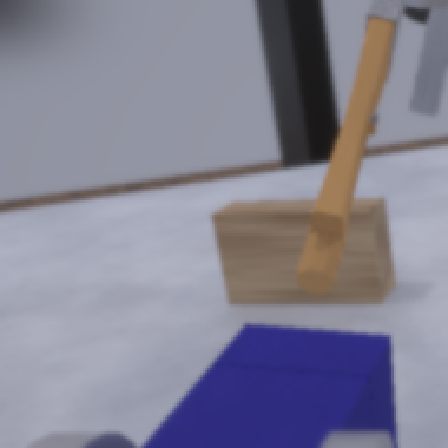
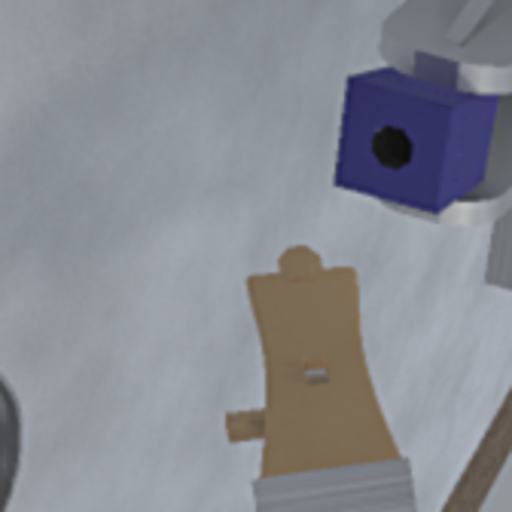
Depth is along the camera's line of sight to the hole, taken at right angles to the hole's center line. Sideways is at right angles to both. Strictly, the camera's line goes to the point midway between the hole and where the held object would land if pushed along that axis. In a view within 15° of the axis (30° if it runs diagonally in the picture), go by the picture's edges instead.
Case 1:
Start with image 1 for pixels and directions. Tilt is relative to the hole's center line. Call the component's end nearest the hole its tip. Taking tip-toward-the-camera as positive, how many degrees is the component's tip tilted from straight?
-18.2 degrees
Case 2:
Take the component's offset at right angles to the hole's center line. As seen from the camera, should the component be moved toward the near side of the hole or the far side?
near
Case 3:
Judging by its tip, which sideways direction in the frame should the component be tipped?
Left
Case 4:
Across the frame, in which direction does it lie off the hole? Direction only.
left
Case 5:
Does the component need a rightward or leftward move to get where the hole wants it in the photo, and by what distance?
Rightward, 8 mm
